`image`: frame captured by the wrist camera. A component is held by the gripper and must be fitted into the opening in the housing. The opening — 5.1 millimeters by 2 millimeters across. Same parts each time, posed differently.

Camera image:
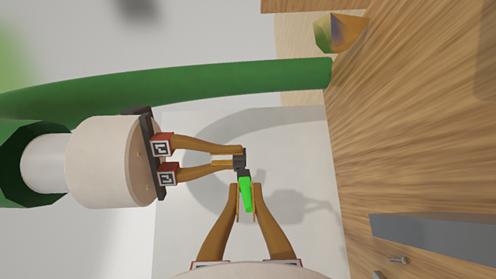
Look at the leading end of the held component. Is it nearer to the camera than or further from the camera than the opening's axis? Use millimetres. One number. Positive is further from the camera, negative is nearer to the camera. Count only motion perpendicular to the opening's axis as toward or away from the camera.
-4
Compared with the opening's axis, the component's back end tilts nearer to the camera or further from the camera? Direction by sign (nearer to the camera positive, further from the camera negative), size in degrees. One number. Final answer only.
0.9
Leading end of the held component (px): (242, 167)
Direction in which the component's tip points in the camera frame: [-0.11, -0.40, 0.91]

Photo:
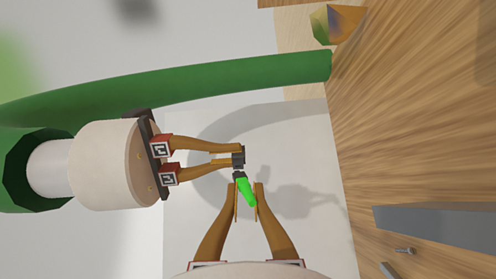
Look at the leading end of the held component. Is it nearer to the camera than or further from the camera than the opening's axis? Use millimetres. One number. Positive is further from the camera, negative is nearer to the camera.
0
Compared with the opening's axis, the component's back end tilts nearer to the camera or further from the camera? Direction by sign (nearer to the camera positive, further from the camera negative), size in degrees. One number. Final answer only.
11.0
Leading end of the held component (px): (236, 171)
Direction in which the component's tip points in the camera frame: [-0.25, -0.25, 0.93]

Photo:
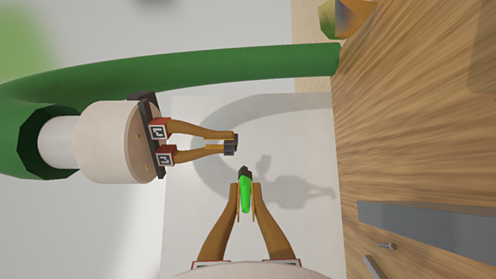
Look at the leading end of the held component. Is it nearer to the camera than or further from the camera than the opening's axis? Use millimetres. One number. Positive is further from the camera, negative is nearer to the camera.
-3
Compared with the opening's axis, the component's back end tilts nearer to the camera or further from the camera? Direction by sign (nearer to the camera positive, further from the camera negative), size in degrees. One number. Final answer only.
4.6
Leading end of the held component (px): (245, 166)
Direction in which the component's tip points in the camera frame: [-0.02, -0.41, 0.91]

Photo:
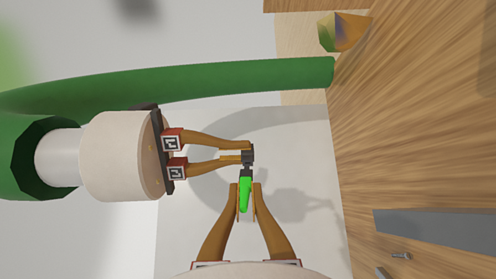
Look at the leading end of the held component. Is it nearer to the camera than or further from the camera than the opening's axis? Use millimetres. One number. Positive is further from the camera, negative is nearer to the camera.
-2
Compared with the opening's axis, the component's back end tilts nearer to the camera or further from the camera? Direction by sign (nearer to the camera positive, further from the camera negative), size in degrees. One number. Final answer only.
0.6
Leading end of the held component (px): (246, 167)
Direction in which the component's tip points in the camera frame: [0.04, -0.41, 0.91]

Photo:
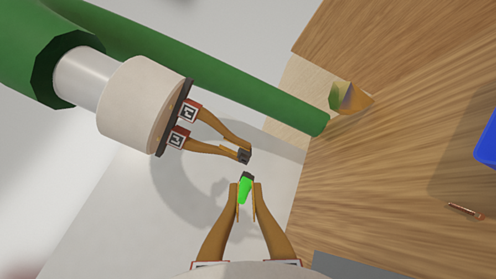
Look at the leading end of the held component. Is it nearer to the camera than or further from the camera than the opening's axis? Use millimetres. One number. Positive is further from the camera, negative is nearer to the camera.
-2
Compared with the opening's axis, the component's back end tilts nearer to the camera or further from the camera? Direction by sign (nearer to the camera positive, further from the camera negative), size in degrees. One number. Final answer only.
9.2
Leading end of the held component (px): (248, 173)
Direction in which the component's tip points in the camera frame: [0.09, -0.17, 0.98]

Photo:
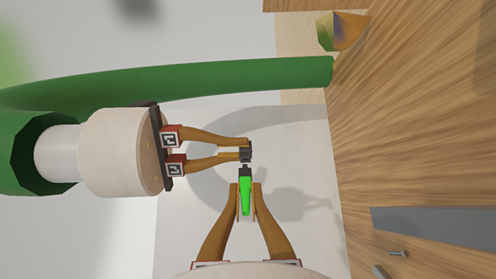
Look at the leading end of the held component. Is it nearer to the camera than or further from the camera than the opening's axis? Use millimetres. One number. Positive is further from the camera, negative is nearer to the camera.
-2
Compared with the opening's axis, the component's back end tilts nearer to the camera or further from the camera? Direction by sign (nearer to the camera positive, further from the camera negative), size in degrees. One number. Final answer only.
-5.5
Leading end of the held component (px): (244, 164)
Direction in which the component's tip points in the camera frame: [-0.03, -0.50, 0.87]

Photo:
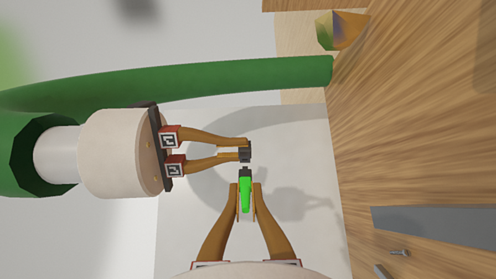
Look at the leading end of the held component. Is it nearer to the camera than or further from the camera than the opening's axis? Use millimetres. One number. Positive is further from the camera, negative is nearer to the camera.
0
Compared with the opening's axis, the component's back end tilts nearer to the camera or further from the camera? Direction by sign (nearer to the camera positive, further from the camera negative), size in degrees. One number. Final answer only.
0.0
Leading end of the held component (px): (245, 166)
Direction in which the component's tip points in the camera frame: [-0.02, -0.41, 0.91]

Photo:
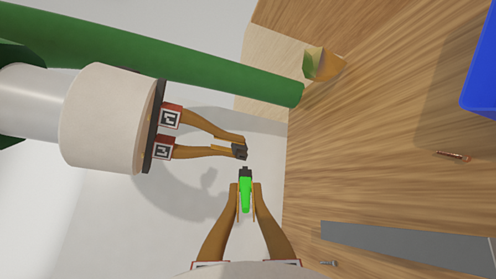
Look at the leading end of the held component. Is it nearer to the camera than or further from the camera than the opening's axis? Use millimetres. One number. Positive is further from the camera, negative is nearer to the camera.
0
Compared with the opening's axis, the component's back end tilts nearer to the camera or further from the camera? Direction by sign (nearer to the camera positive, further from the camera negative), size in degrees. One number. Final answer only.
2.6
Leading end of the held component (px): (245, 166)
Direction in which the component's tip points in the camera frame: [-0.02, -0.41, 0.91]
